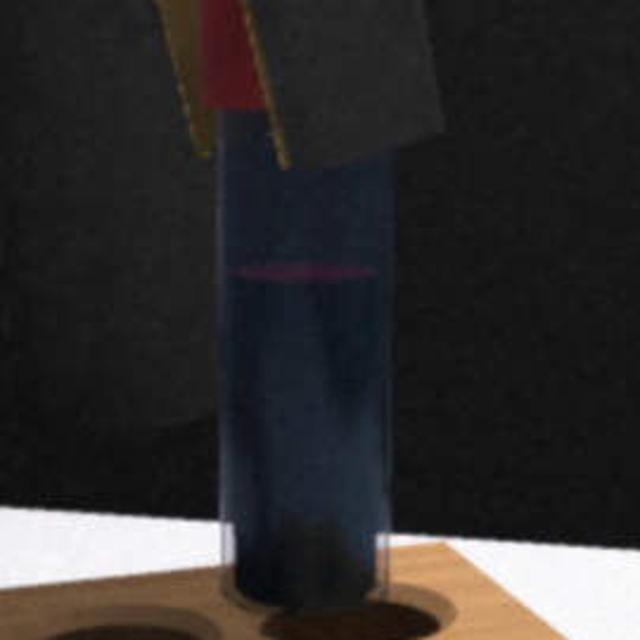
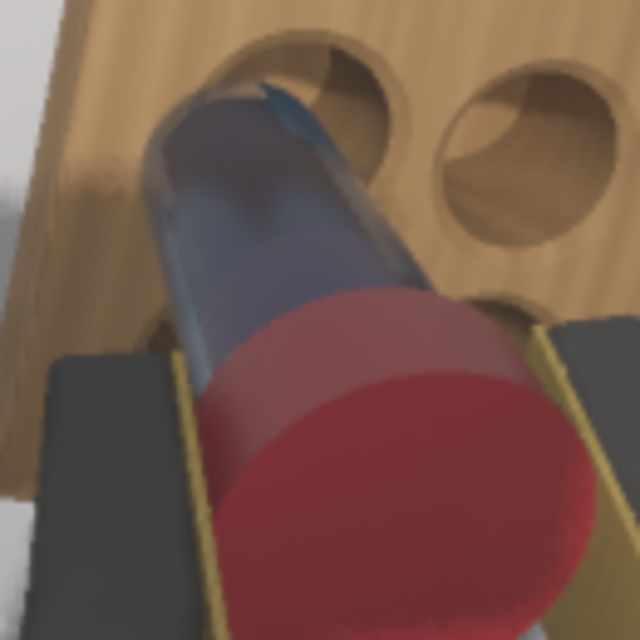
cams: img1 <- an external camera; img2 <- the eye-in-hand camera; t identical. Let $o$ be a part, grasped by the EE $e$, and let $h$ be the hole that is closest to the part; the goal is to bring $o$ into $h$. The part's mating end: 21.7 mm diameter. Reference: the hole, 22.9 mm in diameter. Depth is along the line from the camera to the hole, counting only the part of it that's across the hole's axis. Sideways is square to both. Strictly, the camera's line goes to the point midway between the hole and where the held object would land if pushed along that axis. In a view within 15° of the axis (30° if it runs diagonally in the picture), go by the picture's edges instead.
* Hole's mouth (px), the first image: (349, 612)
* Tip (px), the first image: (305, 596)
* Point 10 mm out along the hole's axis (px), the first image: (347, 535)
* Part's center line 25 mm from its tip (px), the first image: (305, 404)
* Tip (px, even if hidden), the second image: (234, 168)
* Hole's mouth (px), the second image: (298, 142)
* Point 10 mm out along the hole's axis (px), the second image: (316, 174)
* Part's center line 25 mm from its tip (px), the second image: (273, 253)
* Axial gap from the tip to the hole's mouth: 1 mm
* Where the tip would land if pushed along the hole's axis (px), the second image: (234, 167)
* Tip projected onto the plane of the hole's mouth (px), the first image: (305, 599)
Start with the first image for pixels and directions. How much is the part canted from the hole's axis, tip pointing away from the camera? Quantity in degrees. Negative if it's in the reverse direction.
-1
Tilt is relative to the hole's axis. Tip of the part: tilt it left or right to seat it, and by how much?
Right by 2°
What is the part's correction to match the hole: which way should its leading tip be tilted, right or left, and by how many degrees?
Right, 2 degrees
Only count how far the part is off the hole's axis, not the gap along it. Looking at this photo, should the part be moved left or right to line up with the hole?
It should be moved right.
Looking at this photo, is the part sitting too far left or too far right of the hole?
It's sitting too far left.
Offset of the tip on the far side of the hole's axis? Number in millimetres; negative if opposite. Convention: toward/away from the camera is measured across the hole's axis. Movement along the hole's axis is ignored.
5
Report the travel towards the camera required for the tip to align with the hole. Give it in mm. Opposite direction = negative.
5
